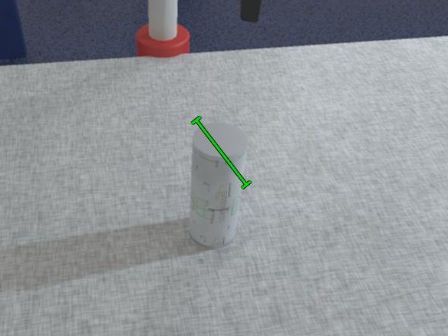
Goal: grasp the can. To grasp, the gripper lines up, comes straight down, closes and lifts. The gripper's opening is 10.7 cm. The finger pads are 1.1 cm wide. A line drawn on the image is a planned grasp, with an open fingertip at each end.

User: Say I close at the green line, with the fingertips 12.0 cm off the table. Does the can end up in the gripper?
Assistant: Yes.
